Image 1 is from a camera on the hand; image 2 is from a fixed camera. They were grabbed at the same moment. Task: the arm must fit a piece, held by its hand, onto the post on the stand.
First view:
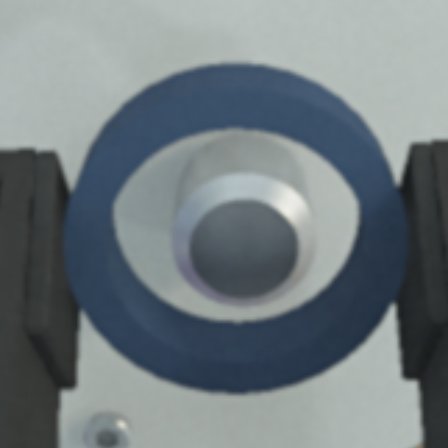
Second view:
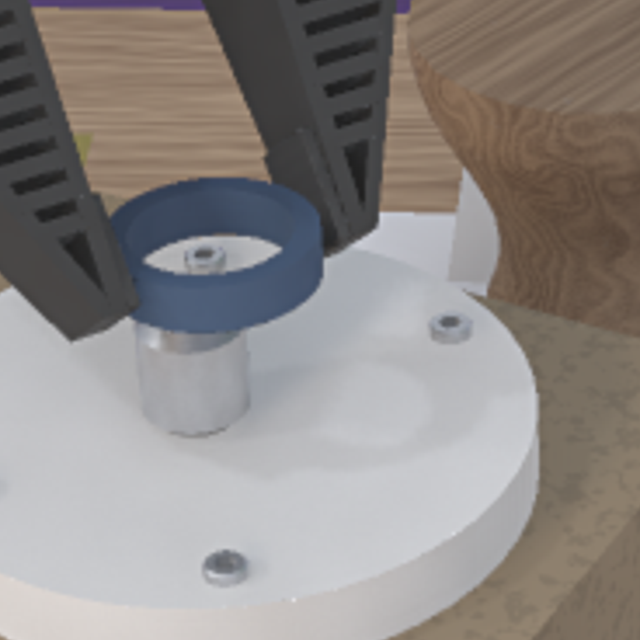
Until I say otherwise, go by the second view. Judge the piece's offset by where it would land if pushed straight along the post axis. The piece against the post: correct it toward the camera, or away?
away

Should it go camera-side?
No.

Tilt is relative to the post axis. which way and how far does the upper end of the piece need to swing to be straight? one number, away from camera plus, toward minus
-3°

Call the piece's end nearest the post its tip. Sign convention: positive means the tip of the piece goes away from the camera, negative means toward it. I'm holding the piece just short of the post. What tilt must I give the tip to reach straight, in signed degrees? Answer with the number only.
3

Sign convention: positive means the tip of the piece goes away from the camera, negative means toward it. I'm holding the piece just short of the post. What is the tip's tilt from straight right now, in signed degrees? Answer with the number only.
-3

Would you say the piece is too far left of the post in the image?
No
